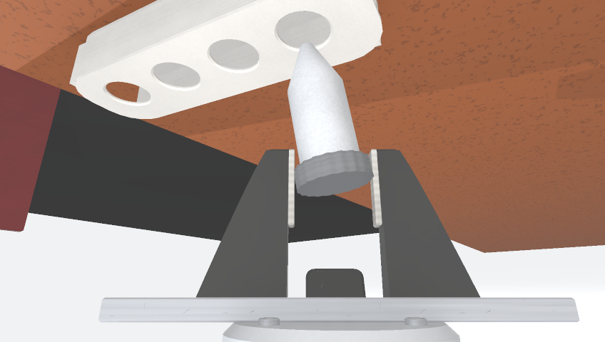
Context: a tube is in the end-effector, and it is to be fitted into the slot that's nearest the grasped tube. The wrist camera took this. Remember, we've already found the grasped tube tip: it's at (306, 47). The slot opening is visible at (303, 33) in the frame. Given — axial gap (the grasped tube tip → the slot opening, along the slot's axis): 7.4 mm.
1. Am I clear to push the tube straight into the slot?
Not yet. Swing the tube's tail end 9.6° left, pivoting on its tip. Shift the tube 1 mm left and 2 mm away from the camera. Then slide it straight in.
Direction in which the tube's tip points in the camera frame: [-0.17, -0.93, 0.32]
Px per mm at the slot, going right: 2.8
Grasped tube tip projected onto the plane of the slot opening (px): (306, 29)
